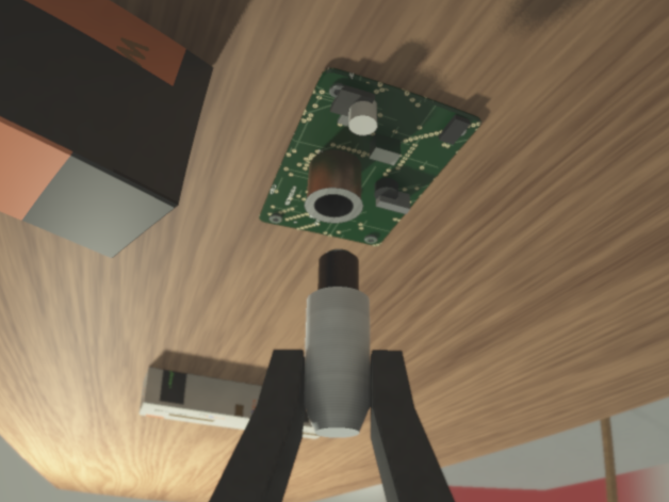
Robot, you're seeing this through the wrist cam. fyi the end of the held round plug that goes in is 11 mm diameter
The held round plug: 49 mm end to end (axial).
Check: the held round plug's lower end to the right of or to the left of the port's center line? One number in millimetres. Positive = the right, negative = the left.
1.9

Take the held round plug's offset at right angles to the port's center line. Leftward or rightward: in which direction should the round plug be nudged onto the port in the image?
Leftward

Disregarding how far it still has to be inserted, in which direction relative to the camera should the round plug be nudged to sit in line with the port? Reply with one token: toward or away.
toward

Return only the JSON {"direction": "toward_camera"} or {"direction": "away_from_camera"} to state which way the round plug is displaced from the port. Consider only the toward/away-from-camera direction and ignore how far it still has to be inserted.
{"direction": "away_from_camera"}

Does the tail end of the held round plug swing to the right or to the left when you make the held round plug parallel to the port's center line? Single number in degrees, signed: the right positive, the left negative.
-0.7
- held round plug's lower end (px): (338, 256)
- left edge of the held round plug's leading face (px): (324, 255)
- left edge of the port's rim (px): (313, 205)
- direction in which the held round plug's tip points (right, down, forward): [-0.01, -0.95, 0.30]
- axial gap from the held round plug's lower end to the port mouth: 16.3 mm
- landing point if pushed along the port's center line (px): (340, 208)
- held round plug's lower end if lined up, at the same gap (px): (331, 253)
